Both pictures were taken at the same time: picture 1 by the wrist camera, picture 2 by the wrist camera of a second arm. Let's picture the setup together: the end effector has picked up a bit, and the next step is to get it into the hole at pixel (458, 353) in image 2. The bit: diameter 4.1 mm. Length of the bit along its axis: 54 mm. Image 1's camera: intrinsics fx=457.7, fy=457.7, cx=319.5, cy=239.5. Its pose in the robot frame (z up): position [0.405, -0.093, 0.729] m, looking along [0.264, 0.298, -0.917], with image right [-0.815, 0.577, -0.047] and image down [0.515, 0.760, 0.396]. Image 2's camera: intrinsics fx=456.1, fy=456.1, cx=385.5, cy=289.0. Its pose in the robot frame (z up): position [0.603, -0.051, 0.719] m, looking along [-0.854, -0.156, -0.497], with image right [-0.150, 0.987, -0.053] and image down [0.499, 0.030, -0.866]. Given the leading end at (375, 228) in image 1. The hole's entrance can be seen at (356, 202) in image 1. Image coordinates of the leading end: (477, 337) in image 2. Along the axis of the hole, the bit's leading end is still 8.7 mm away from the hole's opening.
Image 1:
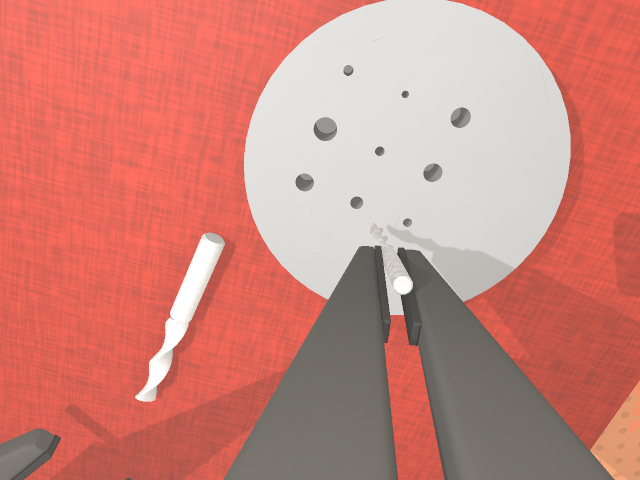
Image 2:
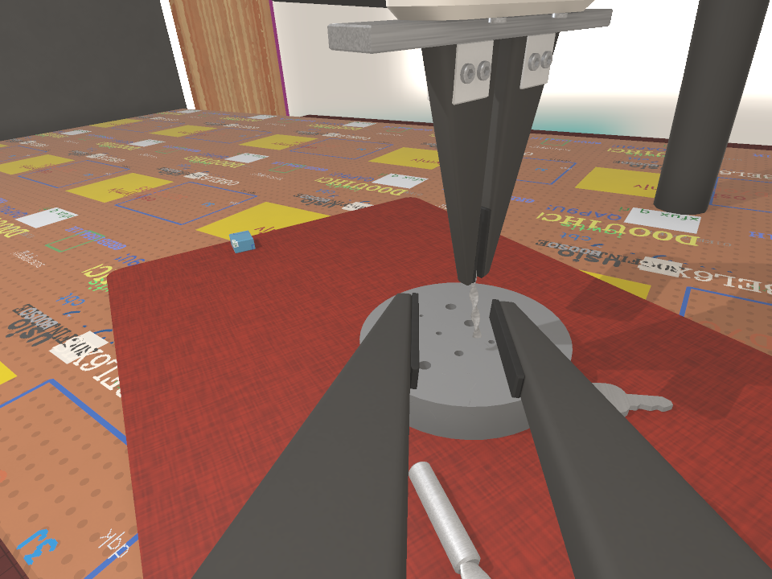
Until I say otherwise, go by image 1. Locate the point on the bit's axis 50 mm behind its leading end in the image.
(400, 280)
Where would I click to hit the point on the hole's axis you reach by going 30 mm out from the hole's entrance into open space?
(359, 238)
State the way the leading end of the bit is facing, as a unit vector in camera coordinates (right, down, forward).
[0.01, -0.24, 0.97]
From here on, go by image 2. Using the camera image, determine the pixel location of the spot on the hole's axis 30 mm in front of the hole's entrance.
(460, 298)
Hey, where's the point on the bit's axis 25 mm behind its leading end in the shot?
(473, 287)
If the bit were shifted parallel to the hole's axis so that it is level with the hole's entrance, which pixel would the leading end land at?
(476, 352)
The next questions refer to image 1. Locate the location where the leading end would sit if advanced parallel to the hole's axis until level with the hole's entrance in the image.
(373, 219)
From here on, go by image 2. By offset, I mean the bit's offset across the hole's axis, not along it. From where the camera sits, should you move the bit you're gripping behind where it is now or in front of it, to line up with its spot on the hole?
In front
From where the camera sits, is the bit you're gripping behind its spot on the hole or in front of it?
Behind
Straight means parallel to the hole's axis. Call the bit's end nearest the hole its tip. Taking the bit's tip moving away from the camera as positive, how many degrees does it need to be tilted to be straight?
7°
